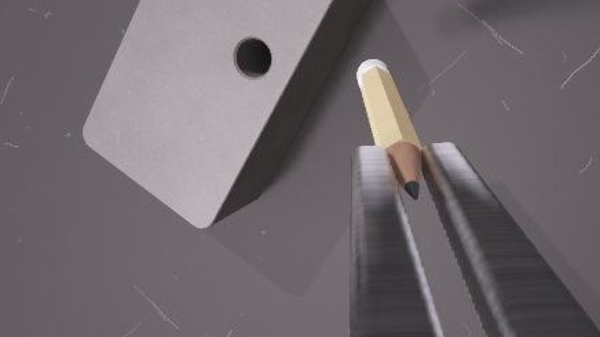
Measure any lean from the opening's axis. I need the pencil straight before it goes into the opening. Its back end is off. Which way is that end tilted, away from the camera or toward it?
Toward the camera.
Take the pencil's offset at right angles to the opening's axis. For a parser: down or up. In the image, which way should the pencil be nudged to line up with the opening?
up
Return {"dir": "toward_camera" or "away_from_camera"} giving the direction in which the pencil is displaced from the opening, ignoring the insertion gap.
{"dir": "toward_camera"}
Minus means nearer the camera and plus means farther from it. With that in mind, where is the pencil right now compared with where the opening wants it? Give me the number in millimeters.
-39.4 mm
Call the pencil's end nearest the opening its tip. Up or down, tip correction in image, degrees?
Down 13°
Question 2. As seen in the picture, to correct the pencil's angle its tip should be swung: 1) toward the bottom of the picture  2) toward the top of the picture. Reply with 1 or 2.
1
